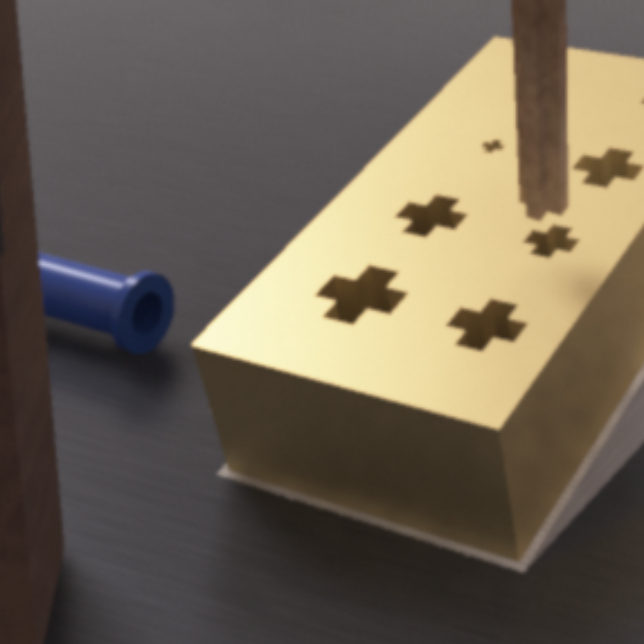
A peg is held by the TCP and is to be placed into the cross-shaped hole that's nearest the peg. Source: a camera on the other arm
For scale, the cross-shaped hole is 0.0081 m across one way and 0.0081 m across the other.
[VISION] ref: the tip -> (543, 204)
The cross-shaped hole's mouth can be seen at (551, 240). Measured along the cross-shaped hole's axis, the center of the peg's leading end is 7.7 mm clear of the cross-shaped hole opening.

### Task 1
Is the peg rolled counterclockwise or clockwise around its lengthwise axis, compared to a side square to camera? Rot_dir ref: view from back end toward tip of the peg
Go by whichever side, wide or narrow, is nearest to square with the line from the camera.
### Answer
Clockwise
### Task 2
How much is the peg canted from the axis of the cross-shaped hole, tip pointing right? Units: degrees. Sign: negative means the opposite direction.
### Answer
-3.8
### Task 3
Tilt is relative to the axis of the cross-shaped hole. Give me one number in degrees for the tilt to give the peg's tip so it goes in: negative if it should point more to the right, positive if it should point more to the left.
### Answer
-3.8°
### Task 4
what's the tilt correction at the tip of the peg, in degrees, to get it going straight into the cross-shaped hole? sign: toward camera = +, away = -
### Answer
+9.6°
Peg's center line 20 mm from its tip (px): (541, 103)
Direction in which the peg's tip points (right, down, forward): [0.03, 0.72, 0.69]
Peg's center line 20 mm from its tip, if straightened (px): (530, 91)
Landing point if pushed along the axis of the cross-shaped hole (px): (548, 245)
